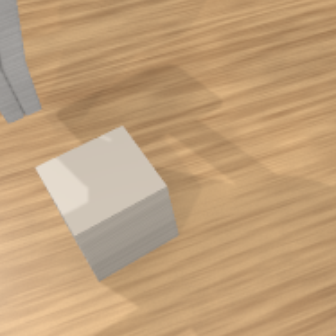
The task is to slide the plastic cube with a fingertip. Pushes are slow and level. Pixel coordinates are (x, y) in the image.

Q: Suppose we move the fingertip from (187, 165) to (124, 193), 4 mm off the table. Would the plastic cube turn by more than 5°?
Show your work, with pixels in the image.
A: In the image, it goes mostly left.
The center of mass is at (110, 203). Projected to the push's height, it's at (118, 221).
The push's line passes above the center of mass.
Pushing left, above the center of mass, turns it counterclockwise.
Answer: Yes.
